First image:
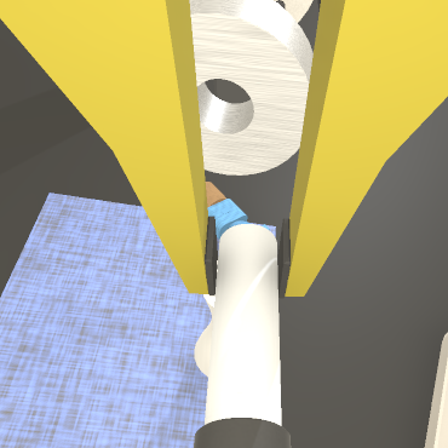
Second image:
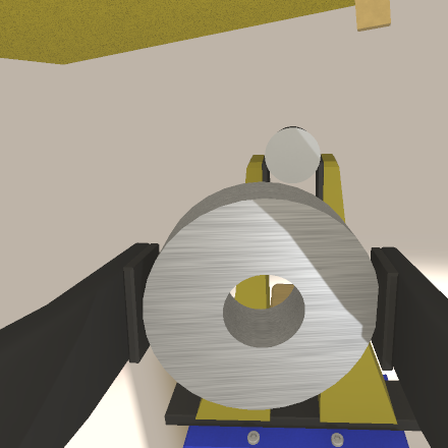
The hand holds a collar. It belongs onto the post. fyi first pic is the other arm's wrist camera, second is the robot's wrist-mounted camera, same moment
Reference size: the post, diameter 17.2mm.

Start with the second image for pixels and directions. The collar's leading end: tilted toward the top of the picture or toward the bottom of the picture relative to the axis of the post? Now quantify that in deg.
up, 6 degrees

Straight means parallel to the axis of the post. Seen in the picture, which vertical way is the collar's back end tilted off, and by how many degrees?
Down, 6°

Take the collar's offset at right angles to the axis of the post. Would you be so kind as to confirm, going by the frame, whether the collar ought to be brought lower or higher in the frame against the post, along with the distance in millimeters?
Higher, 29.7 mm

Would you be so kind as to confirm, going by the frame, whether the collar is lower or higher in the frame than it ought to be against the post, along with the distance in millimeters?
Lower, 29.7 mm

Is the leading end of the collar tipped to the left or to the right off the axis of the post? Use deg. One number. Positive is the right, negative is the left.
-7

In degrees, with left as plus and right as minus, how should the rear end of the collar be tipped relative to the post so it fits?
+7°

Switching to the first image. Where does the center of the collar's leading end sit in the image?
(222,107)

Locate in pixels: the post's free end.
(248,244)

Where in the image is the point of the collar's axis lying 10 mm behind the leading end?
(229,86)

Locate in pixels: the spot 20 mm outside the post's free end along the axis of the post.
(249,200)

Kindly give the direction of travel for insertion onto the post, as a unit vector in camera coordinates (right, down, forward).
[0.00, 0.78, -0.62]

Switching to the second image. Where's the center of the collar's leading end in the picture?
(261,278)

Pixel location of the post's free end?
(292,155)

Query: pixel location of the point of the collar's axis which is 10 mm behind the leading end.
(263,300)

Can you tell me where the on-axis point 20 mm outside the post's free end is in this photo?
(292,160)

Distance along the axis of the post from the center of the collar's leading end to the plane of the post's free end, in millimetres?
24.3 mm

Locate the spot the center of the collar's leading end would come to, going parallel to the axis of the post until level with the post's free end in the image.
(267,248)

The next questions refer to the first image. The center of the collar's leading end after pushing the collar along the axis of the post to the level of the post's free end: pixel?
(217,160)

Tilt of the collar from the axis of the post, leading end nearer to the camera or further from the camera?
further

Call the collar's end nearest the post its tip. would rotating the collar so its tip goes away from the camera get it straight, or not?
no
